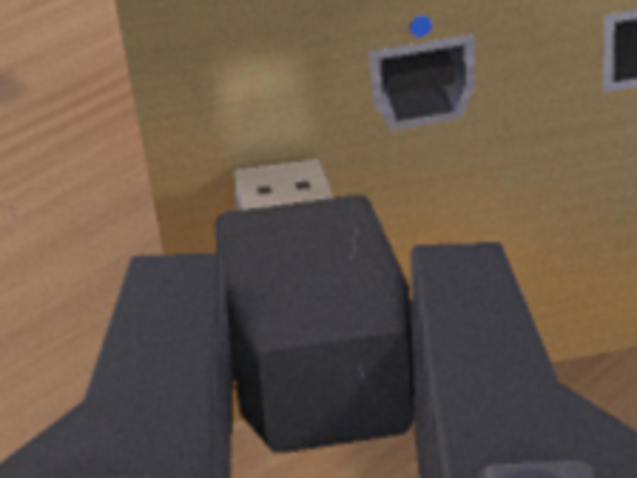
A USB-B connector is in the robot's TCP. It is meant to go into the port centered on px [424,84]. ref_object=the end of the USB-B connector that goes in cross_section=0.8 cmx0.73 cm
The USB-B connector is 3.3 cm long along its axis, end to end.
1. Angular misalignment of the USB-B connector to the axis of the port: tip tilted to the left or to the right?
Left
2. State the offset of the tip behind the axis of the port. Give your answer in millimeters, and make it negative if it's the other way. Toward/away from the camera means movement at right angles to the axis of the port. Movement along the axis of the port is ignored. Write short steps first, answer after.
Tip at (279, 199), port at (424, 84)
Gap along the axis ≈ 2.1 mm
Pushed straight in, it lands at (276, 186)
Its miss has a component of 52.5 px away from the viewer
Scale that way ≈ 8.46 px/mm
Offset = 52.5 / 8.46 = 6.2 mm
Final answer: 6.2
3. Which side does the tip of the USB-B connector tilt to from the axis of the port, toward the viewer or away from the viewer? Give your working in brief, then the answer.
If it were straight, the USB-B connector would be seen about 39° from end-on
It's seen about 25° from end-on
Its back end leans 39 - 25 = 14° toward the viewer, so its tip points away from the viewer
Final answer: Away
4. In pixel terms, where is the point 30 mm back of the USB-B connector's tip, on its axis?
(330, 369)
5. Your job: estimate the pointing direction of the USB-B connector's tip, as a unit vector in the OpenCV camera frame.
[-0.14, -0.22, 0.96]
